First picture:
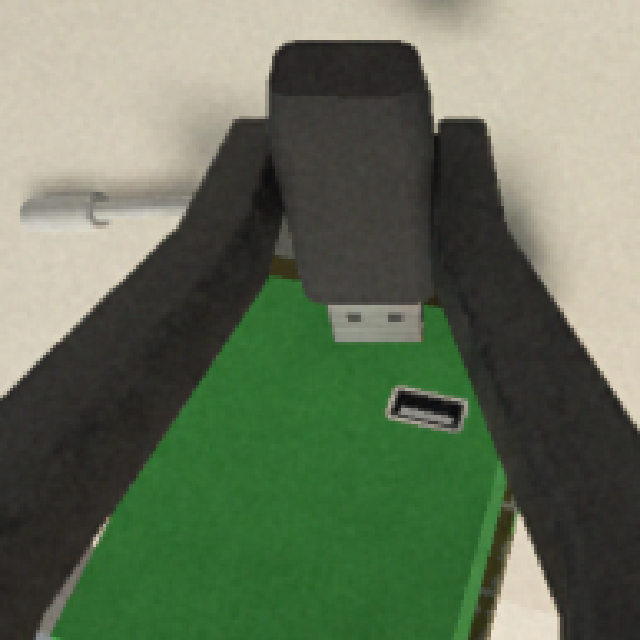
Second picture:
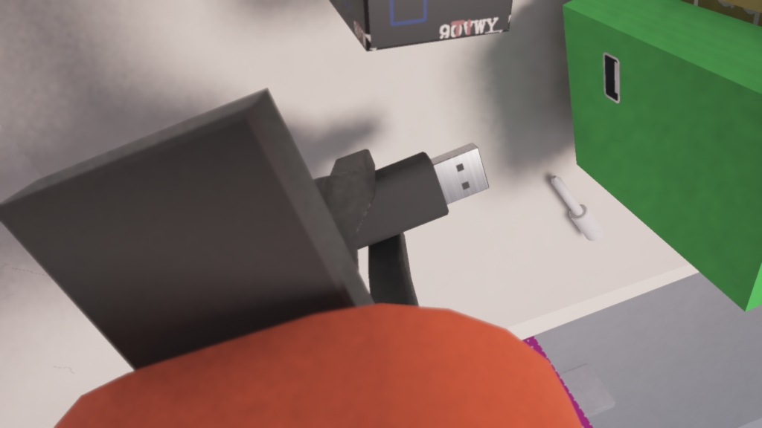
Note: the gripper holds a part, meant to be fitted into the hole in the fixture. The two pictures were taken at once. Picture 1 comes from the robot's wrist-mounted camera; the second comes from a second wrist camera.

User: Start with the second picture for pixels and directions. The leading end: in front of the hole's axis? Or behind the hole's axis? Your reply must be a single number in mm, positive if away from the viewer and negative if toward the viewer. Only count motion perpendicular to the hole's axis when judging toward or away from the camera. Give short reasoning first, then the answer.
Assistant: The second picture: leading end at (481, 165), hole at (611, 78)
The first picture: leading end at (379, 328), hole at (427, 409)
Let g be the gap along the axis, d the offset away from the second picture's camera, and s the offset downward in the second picture
s ≈ 5.7 mm
In the second picture it looks 34.2 mm out along the axis: 0.88 g + 0.48 d - 0.01 s = 34.2
In the first picture it looks 12.0 mm out along the axis: 0.46 g + 0.87 d - 0.19 s = 12.0
Solving: g = 43.2 mm, d = -7.8 mm
So: -7.8

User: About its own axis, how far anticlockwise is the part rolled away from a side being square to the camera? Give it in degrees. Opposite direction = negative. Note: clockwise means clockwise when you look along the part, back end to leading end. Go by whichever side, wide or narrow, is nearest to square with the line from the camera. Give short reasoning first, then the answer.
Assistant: Across its leading end, its midline runs from (475, 144) to (487, 185)
Square to the camera, that would run from (472, 143) to (489, 187)
So it's rolled about 26° clockwise
So: -26

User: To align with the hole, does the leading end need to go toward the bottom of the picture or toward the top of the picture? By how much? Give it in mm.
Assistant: up, 5.7 mm

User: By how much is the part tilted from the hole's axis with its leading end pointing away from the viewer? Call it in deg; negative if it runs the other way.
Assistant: -1

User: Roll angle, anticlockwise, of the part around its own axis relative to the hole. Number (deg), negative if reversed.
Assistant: +15

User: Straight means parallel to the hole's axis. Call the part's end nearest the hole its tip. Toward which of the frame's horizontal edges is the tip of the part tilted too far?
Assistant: Toward the bottom edge

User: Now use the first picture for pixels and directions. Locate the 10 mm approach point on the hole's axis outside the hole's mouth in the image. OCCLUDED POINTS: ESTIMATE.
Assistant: (421, 382)

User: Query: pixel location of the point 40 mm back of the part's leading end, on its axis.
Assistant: (350, 109)

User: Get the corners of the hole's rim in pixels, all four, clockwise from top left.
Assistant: (397, 389), (465, 403), (457, 430), (388, 415)

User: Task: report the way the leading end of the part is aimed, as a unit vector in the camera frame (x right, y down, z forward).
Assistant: [-0.01, 0.66, 0.75]

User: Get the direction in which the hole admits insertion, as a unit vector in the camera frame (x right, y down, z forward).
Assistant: [0.05, 0.62, 0.78]

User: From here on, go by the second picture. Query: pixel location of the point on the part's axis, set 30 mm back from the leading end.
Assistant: (372, 208)

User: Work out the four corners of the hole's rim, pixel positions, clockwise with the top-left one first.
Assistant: (604, 53), (617, 60), (618, 101), (605, 93)

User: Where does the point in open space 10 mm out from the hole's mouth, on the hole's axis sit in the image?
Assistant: (578, 94)

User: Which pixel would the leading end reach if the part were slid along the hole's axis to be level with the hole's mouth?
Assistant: (636, 90)

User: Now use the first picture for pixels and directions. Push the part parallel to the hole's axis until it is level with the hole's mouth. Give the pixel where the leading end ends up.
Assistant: (415, 460)
